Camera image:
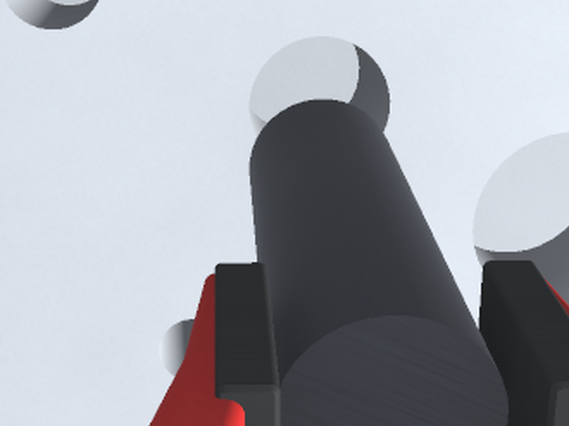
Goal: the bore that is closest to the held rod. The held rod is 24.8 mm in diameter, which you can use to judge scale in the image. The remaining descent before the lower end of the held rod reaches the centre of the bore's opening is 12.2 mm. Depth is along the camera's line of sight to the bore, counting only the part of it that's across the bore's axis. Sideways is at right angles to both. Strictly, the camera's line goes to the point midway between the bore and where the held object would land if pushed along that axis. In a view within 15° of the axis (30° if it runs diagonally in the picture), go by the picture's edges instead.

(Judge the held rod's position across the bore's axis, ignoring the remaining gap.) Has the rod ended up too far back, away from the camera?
Yes
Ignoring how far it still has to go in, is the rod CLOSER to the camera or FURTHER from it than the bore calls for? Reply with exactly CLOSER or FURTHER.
FURTHER
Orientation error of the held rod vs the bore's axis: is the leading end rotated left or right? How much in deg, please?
4° right
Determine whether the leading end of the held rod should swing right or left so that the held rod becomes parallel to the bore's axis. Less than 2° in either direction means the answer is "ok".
left
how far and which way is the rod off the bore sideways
5.1 mm left
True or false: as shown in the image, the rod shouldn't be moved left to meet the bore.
True
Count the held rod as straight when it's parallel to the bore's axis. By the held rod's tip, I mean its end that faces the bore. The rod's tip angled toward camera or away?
toward
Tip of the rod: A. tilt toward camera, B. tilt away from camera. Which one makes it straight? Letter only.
B
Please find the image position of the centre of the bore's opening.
(319, 106)
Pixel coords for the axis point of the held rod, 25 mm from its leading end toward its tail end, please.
(336, 224)
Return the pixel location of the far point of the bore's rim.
(351, 165)
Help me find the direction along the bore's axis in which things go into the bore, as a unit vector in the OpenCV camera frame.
[-0.05, -0.24, 0.97]
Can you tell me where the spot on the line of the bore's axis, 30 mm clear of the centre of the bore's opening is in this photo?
(346, 149)
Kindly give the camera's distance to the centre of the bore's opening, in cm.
19.7 cm
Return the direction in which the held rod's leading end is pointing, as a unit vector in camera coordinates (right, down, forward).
[-0.01, -0.31, 0.95]
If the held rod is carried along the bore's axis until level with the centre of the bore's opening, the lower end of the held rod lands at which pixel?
(311, 149)
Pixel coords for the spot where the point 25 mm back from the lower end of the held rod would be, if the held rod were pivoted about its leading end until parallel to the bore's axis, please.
(343, 213)
